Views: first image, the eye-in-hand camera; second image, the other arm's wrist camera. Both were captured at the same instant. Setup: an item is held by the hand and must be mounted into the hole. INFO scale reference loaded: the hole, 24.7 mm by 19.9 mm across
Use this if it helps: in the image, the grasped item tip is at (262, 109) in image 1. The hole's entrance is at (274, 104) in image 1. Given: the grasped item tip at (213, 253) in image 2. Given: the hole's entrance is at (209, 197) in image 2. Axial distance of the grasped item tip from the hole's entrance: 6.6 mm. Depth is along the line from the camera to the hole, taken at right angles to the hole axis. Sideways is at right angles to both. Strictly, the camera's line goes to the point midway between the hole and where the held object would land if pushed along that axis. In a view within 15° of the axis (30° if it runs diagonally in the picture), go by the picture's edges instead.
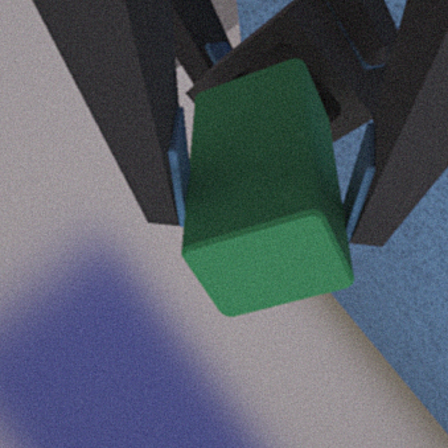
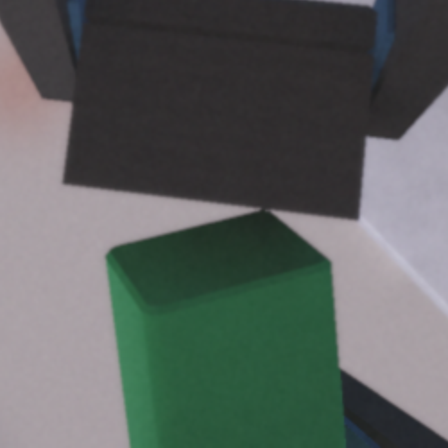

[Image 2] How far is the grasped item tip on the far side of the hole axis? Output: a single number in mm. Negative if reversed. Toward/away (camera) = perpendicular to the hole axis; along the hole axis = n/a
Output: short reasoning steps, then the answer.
Image 2: tip at (213, 253), hole at (209, 197)
Image 1: tip at (262, 109), hole at (274, 104)
Let g be the gap along the axis, d the offset away from image 2's camera, and s the offset to the right in image 2
s ≈ 1.3 mm
In image 2 it looks 6.6 mm out along the axis: 1.0 g - 0.04 d = 6.6
In image 1 it looks -1.2 mm across the axis (right is positive): 0.97 d + 0.23 s = -1.2
Solving: g = 6.5 mm, d = -1.5 mm
So: -1.5

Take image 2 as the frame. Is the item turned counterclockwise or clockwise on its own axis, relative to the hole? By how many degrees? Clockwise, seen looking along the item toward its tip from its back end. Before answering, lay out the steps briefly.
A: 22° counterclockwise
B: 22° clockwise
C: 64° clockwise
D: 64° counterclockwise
Across its tip, its midline runs from (126, 276) to (296, 232)
Matched to the hole, that would run from (123, 260) to (306, 247)
So it's rolled about 22° clockwise
So: B

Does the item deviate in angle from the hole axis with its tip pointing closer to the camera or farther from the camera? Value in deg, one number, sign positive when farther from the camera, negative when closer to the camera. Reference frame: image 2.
-21

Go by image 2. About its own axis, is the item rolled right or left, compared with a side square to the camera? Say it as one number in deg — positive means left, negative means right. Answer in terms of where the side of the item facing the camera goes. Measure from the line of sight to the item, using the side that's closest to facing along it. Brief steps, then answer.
Across its tip, its midline runs from (126, 276) to (296, 232)
Square to the camera, that would run from (122, 262) to (305, 245)
So it's rolled about 19° right
So: -19

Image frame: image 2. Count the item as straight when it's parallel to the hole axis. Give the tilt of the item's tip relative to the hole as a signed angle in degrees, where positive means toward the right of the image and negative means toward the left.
-11°

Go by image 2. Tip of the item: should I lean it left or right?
Right.

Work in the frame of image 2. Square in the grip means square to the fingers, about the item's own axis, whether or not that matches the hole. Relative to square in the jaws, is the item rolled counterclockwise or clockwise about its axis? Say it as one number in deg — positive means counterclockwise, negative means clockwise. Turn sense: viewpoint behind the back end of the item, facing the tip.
25
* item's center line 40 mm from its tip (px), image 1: (267, 250)
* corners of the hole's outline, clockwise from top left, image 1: (207, 97), (285, 37), (346, 112), (264, 164)
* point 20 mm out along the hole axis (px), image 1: (237, 149)
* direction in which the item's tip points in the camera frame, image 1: [0.05, -0.64, 0.77]
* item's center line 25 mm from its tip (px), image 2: (232, 434)
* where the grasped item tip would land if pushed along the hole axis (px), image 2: (219, 199)
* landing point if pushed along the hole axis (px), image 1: (273, 96)
